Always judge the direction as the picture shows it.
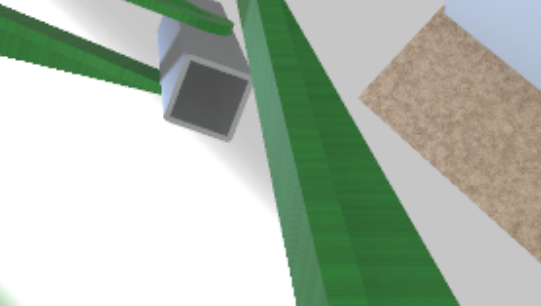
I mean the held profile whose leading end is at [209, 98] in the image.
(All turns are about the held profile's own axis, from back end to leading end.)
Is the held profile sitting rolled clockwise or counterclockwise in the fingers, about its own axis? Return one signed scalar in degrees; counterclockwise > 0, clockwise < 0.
-4
